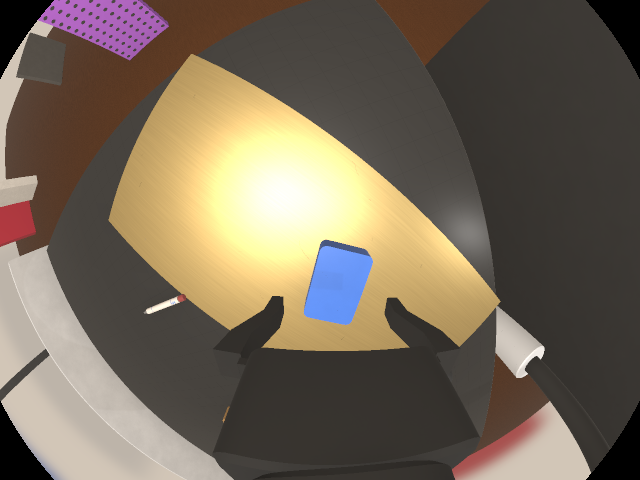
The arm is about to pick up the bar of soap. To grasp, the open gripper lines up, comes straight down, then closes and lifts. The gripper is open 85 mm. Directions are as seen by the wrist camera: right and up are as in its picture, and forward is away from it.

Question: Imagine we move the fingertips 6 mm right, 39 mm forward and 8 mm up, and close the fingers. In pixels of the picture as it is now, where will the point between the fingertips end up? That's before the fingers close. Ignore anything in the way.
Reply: [338, 287]

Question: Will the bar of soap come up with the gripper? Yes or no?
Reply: No
